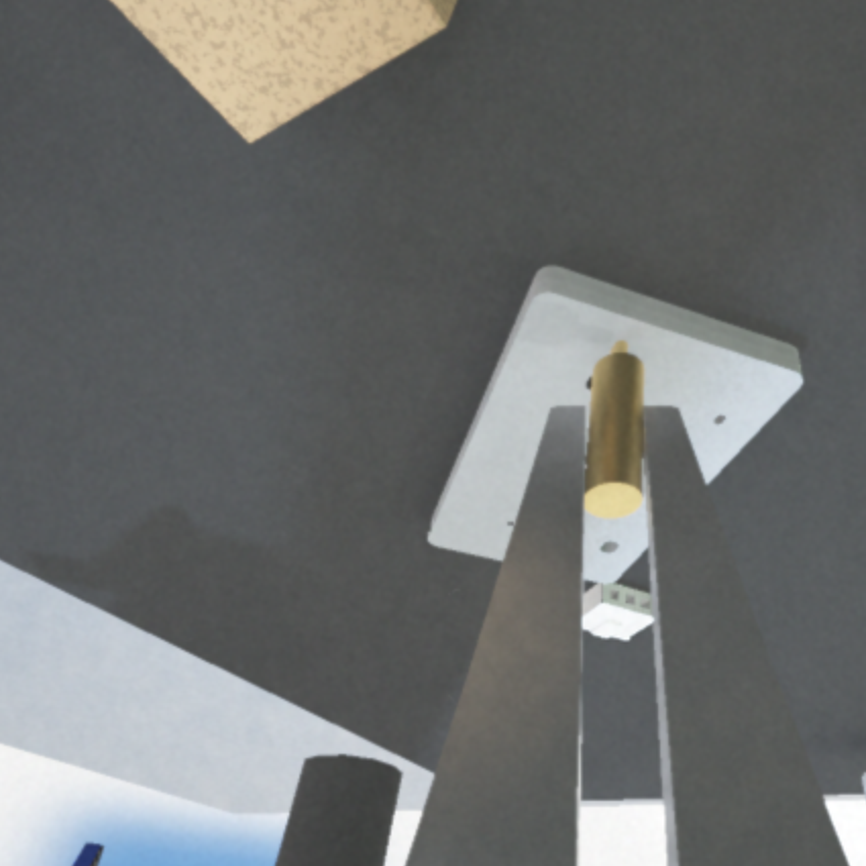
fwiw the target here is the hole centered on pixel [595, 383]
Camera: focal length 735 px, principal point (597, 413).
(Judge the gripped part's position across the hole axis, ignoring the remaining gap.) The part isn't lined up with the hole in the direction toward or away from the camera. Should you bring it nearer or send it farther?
Farther
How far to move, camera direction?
13 mm away from the camera.
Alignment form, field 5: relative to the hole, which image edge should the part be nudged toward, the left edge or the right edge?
Left edge
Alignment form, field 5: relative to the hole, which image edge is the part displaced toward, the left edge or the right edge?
Right edge
